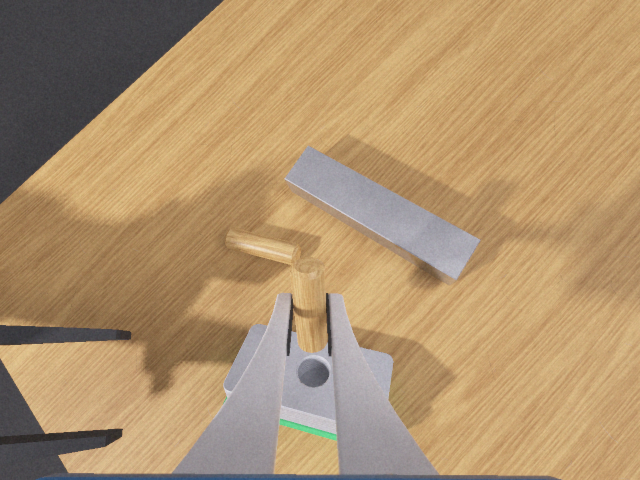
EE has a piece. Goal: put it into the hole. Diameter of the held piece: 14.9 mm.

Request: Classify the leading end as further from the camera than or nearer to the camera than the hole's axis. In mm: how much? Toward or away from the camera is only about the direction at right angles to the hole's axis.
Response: Nearer, 2 mm
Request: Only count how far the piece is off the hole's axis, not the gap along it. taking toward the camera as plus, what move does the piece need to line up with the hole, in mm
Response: -2 mm
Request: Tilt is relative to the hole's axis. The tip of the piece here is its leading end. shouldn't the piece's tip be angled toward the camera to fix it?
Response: no
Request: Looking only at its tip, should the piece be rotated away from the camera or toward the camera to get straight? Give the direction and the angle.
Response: Away from the camera, 5°
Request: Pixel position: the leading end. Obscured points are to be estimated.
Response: (312, 342)
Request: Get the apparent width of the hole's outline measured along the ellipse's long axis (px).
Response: 32 px
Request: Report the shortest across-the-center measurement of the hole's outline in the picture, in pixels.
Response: 29 px
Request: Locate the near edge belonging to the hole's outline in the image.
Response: (314, 386)
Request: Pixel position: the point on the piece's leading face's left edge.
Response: (301, 343)
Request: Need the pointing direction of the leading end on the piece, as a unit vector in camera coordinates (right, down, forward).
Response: [0.04, 0.80, 0.59]
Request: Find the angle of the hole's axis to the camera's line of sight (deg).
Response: 30 degrees
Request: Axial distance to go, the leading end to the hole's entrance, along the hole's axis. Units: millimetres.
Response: 30 mm
